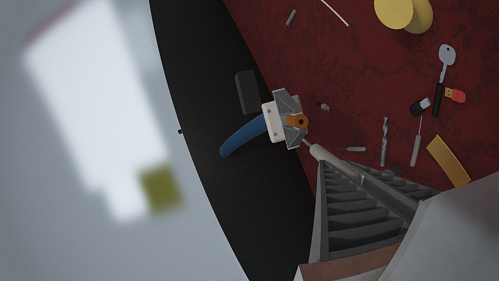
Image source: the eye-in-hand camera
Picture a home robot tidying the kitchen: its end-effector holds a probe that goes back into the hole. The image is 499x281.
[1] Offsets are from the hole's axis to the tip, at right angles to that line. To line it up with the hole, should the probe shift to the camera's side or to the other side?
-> the camera's side
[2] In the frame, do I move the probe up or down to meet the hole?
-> up
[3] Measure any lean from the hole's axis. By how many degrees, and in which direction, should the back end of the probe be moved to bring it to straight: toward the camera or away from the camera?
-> 3°, toward the camera
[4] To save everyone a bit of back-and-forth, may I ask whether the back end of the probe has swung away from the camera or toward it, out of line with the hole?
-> Away
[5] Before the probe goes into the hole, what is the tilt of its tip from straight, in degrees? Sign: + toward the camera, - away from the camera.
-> +3°
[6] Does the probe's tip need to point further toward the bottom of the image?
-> Yes
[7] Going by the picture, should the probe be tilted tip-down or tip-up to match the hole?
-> tip-down
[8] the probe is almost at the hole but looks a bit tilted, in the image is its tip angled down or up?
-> its tip is angled up.
